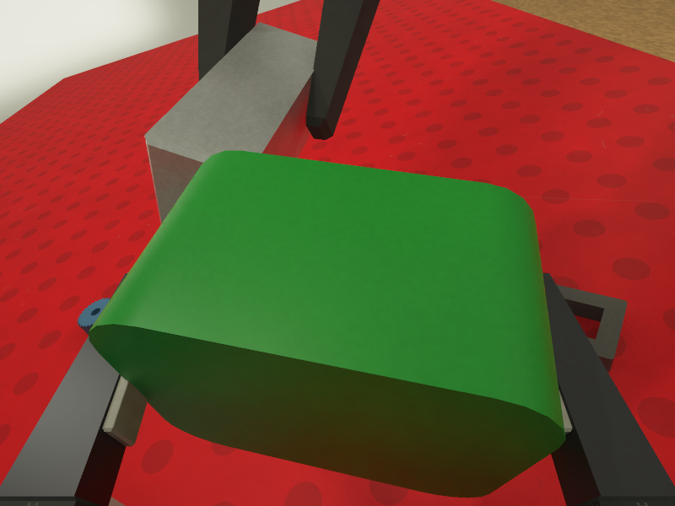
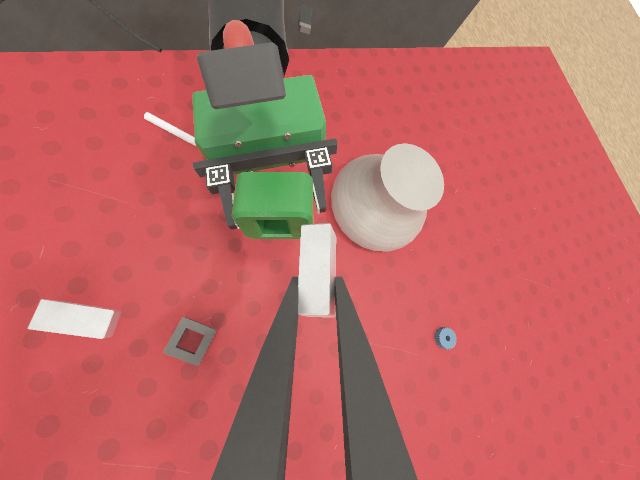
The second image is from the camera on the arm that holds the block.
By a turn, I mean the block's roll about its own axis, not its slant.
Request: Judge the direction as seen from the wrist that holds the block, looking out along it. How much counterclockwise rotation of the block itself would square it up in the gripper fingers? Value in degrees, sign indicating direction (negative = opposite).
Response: -11.7
